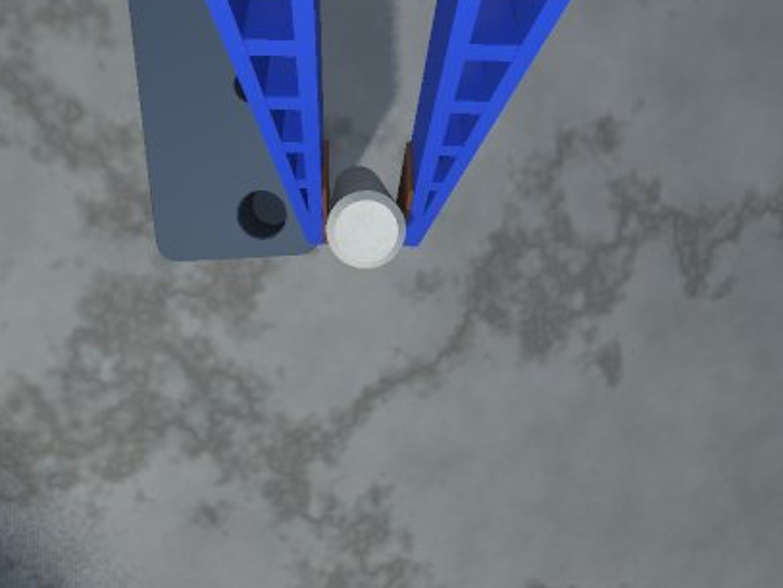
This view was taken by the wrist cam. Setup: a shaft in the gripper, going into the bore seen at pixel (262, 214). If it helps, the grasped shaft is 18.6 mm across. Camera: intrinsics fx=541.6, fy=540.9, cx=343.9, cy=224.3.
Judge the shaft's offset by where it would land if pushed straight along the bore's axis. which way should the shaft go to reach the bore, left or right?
left
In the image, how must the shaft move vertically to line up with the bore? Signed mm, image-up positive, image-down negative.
-12 mm
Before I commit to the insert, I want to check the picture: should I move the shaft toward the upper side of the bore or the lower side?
Move it toward the lower side in the picture.
